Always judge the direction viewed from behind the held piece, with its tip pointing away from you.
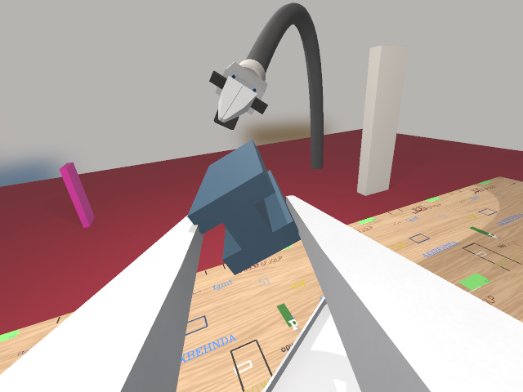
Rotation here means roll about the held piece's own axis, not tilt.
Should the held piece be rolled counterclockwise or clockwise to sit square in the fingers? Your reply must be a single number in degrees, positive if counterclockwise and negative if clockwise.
-26.0
